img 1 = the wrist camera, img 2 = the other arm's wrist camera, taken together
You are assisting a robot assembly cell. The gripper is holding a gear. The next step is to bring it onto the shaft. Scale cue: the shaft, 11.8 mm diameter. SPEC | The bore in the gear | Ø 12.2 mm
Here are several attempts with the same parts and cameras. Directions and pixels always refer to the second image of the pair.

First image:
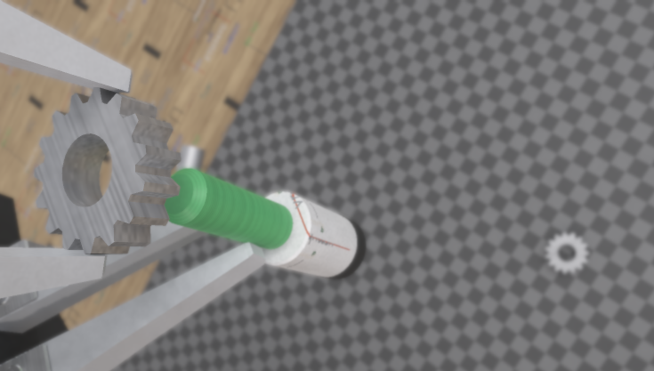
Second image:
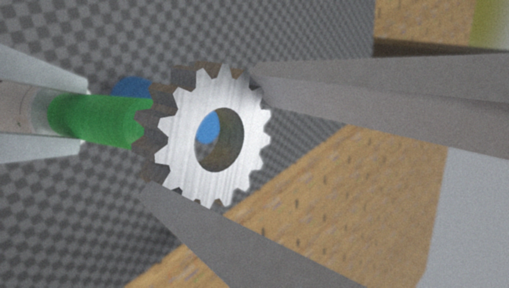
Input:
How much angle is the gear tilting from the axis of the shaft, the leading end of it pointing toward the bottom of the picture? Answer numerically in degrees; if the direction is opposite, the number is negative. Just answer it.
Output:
-6

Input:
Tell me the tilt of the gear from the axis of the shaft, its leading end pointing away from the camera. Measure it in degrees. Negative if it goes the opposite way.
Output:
+6

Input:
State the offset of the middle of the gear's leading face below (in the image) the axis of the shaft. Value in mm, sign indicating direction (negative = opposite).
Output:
+0.1

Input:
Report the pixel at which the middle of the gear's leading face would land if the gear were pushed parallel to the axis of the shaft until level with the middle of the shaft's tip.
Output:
(151, 126)

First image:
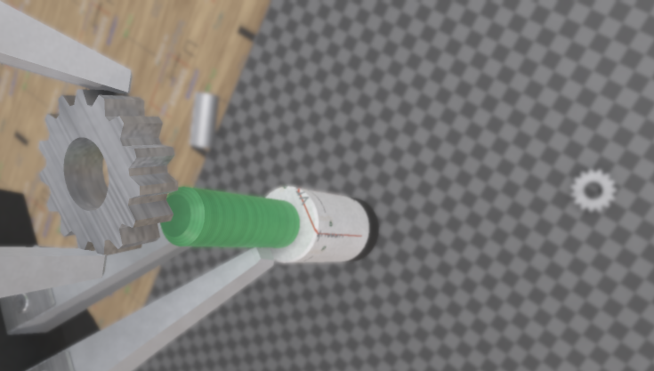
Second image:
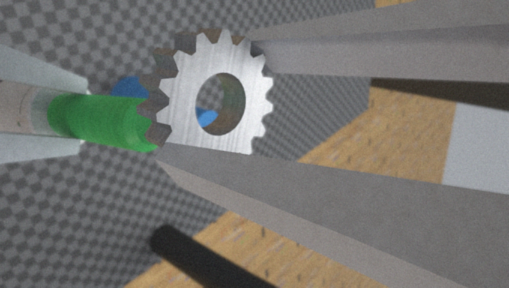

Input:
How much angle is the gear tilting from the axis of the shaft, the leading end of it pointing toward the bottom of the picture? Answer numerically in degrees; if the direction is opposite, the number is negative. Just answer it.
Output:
-7

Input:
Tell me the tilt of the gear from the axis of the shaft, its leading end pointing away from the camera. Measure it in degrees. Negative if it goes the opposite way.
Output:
+10

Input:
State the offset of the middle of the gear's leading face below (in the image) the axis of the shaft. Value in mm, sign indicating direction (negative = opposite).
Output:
-6.7

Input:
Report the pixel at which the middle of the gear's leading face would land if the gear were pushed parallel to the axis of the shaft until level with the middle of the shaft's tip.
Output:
(164, 96)

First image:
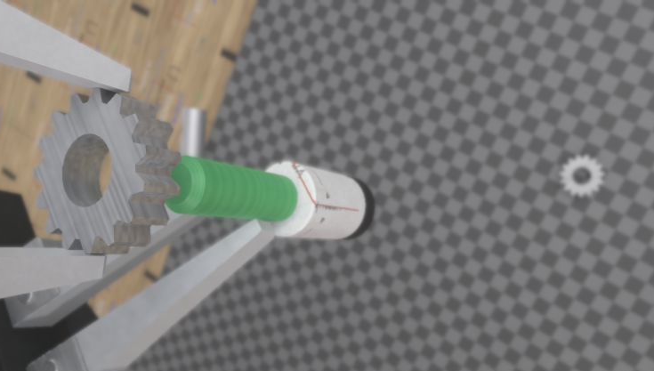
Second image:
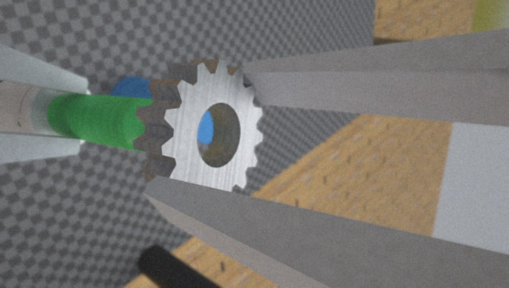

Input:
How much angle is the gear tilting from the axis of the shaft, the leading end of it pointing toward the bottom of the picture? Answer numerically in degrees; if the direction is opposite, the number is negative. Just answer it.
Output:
0

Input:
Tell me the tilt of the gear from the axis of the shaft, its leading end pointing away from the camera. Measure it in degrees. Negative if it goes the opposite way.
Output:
0

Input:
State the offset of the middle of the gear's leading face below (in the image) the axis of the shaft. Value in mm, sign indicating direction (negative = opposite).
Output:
0.0

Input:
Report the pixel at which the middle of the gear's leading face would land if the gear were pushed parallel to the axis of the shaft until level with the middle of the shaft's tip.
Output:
(151, 126)

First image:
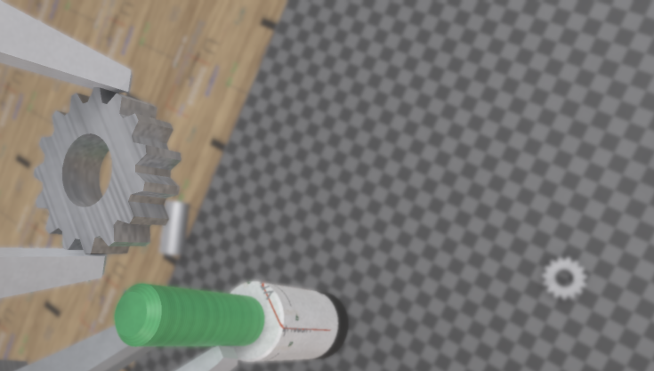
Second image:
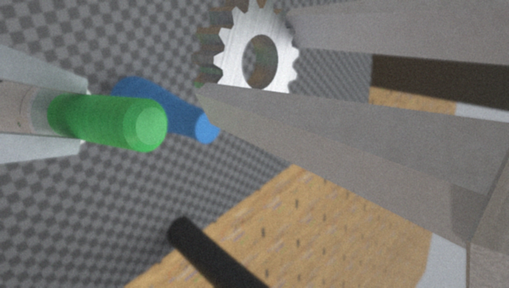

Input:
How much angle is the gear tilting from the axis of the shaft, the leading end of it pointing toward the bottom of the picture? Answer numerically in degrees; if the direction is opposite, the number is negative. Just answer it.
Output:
-5

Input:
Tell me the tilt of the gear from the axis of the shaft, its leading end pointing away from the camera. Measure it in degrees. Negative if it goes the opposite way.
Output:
+6

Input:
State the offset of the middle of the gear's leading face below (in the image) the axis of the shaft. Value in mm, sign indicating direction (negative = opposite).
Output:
-15.6

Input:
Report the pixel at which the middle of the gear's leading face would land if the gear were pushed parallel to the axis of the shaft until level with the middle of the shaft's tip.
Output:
(211, 60)
